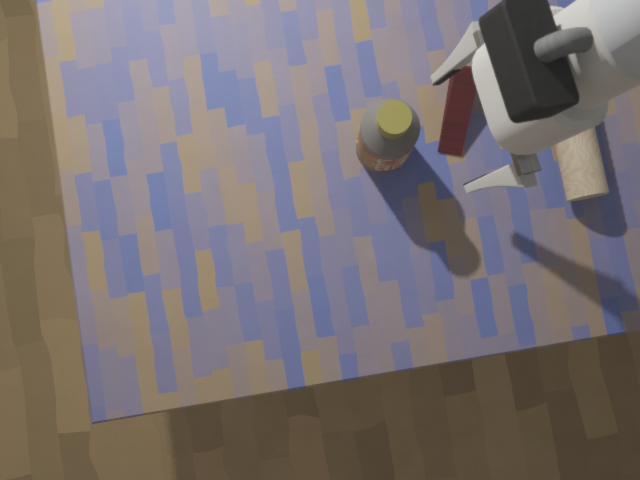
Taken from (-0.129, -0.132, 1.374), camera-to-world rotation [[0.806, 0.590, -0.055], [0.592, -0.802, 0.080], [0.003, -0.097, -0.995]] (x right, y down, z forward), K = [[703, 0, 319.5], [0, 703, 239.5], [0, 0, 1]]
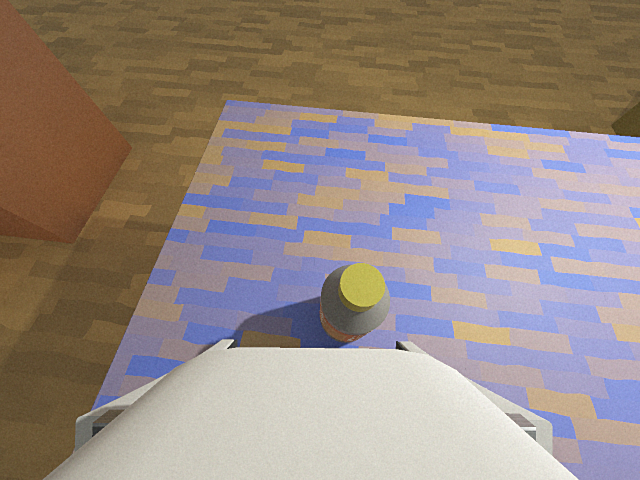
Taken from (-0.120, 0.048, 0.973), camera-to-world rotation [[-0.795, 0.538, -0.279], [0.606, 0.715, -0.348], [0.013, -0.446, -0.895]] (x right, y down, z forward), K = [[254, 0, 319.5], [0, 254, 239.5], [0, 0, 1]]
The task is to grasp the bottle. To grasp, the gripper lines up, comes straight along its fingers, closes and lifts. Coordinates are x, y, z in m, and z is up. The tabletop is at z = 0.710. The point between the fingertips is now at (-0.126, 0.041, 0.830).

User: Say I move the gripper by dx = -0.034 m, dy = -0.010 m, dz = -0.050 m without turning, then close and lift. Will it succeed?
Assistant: Yes.

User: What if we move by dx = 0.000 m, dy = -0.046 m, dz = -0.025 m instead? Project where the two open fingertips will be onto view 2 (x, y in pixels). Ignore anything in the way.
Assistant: (213, 289) and (336, 291)

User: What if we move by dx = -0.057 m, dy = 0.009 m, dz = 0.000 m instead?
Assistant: (334, 293) and (478, 295)

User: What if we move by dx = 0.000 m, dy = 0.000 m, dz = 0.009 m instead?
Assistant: (232, 344) and (400, 346)

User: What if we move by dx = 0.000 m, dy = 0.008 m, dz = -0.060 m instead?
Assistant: (266, 361) and (380, 362)

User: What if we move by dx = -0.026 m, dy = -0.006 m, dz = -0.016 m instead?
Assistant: (277, 312) and (411, 313)

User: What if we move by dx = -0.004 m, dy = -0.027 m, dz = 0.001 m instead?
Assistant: (219, 300) and (366, 302)

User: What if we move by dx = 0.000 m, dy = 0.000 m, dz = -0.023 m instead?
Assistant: (248, 348) and (384, 350)

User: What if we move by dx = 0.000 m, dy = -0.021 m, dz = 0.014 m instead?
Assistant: (208, 308) and (374, 310)
